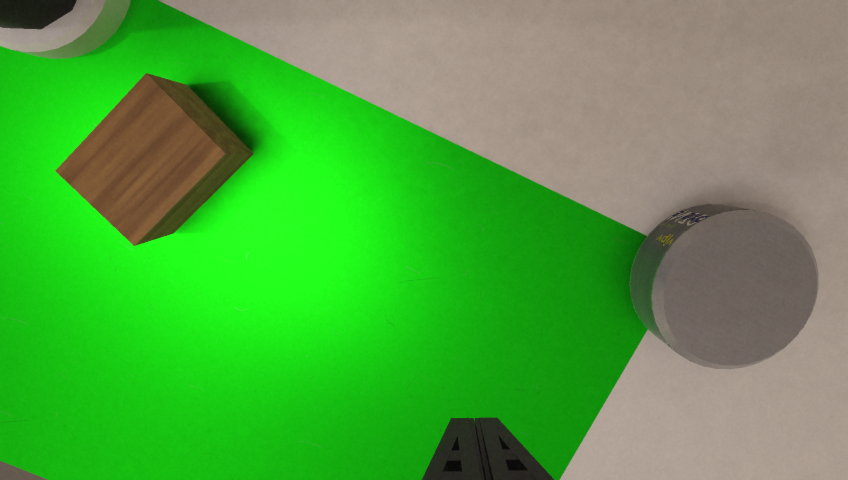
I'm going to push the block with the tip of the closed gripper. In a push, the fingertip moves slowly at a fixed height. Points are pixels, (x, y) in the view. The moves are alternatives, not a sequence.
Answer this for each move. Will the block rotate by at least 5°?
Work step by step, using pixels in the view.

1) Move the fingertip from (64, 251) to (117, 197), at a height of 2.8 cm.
Center of mass: (161, 161)
The line of the push goes through the center of mass.
That leaves almost no lever to turn it.
Answer: No.

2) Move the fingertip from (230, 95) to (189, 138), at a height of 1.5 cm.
Center of mass: (161, 161)
The line of the push goes through the center of mass.
That leaves almost no lever to turn it.
Answer: No.

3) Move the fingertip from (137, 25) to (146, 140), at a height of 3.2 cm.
Center of mass: (161, 161)
Looking along the push, its line passes 0.1 cm left of the center of mass.
The fingertip meets that side 44° from head-on, so it slides along it, and the force ends up left of the center of mass.
That turns it clockwise.
Answer: Yes.

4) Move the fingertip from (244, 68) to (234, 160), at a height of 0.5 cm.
Center of mass: (161, 161)
Looking along the push, its line passes 3.2 cm left of the center of mass.
Pushing on the left turns it clockwise.
Answer: Yes.

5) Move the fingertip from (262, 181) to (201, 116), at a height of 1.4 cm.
Center of mass: (161, 161)
Looking along the push, its line passes 3.1 cm right of the center of mass.
Pushing on the right turns it counterclockwise.
Answer: Yes.

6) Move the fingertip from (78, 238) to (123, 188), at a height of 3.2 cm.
Center of mass: (161, 161)
The line of the push goes through the center of mass.
That leaves almost no lever to turn it.
Answer: No.
